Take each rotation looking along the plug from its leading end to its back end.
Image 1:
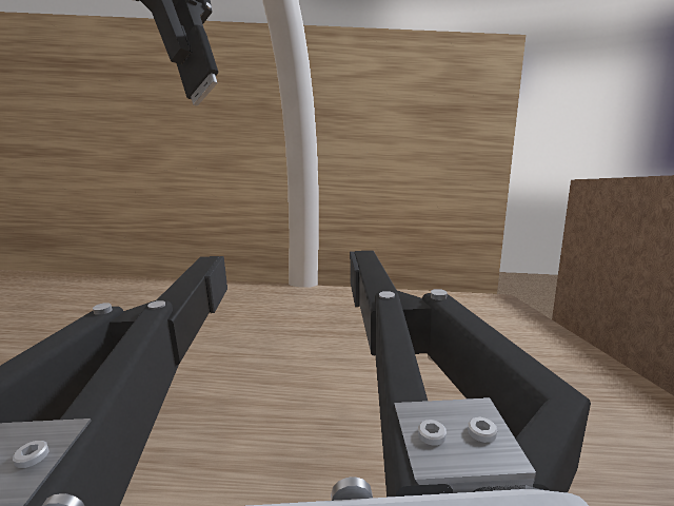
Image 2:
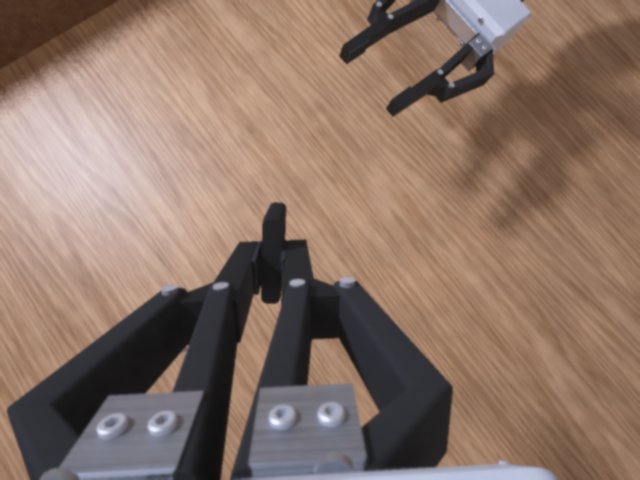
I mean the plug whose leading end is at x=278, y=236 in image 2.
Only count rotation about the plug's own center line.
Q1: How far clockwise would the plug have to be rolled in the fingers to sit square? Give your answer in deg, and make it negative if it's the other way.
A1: +5
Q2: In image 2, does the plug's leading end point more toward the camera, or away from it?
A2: Away
